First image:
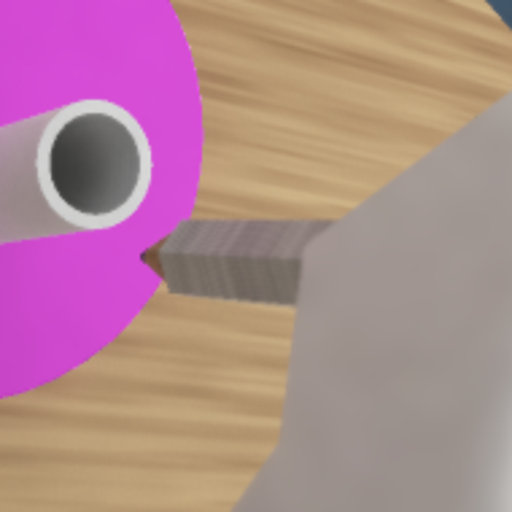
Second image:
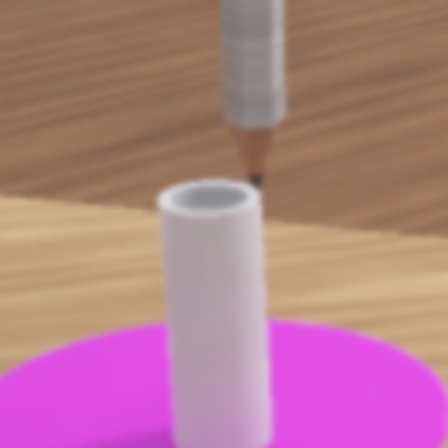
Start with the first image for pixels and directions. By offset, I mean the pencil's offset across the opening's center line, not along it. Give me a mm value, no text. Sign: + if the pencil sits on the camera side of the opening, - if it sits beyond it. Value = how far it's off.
-2
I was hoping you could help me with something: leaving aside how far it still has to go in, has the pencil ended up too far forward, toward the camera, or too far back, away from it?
back
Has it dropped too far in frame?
Yes
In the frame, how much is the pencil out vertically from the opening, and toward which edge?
11 mm, toward the bottom edge
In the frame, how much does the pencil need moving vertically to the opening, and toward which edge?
11 mm, toward the top edge
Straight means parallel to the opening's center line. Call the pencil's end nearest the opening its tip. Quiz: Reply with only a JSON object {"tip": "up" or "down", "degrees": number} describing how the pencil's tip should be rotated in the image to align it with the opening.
{"tip": "down", "degrees": 4}
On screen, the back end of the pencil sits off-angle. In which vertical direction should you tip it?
Up
